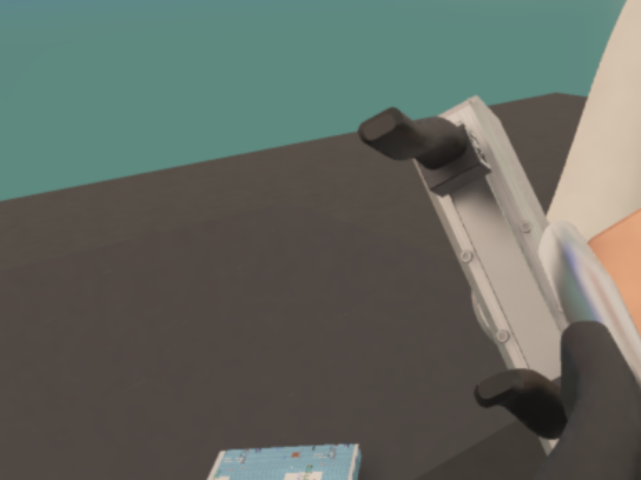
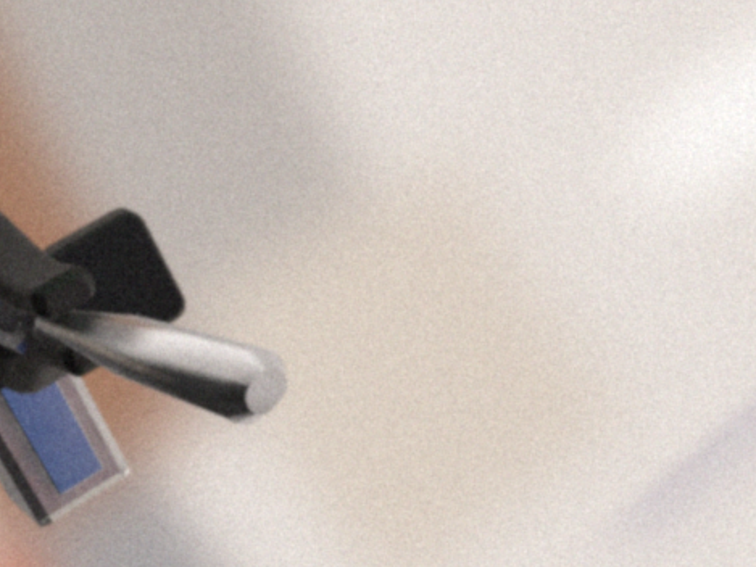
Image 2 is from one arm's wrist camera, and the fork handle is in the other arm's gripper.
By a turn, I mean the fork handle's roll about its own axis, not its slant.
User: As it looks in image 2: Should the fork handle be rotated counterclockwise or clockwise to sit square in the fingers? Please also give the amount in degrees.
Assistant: Clockwise, 20.0°
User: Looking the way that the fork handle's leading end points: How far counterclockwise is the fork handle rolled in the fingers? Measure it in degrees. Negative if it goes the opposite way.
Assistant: -20.0
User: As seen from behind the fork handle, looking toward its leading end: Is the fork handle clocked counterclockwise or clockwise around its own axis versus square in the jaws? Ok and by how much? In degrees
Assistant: Clockwise, 20.0°
